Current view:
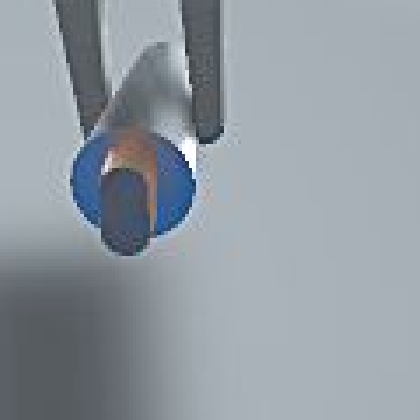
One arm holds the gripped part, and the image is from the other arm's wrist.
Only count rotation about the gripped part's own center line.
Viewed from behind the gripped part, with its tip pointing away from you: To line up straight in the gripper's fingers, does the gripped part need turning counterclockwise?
No
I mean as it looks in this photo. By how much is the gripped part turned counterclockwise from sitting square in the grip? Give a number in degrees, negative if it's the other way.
-17.3
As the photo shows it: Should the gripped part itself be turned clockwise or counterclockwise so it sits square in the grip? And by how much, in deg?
Counterclockwise, 17.3 degrees
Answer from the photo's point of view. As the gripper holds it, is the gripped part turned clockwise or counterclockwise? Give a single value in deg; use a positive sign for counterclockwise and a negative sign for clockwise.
-17.3
